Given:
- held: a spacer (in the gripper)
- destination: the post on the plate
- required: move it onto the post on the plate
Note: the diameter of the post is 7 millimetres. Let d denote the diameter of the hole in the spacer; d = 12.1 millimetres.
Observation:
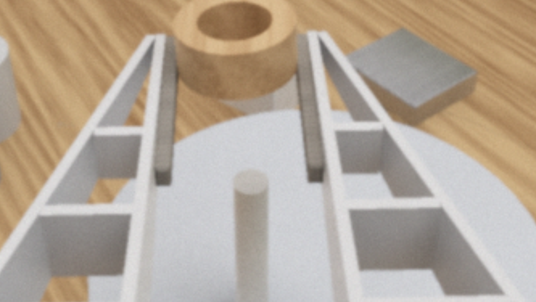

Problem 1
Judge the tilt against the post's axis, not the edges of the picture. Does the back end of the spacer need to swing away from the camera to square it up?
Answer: No
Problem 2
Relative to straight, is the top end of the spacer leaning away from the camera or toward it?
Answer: It leans 2 degrees away from the camera.
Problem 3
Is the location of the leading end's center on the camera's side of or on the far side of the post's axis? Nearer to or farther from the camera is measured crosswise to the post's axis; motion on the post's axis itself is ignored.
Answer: camera's side
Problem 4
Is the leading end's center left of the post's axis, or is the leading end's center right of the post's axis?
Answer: left
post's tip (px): (250, 181)
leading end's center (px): (237, 66)
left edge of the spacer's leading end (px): (178, 69)
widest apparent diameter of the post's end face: 36 px
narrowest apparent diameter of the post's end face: 25 px
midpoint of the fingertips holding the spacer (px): (236, 42)
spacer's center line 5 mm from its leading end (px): (236, 40)
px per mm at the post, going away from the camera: 3.6
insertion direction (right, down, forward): [0.02, 0.85, 0.52]
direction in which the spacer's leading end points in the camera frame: [0.06, 0.87, 0.49]
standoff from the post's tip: 34.8 mm
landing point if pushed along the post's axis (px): (240, 220)
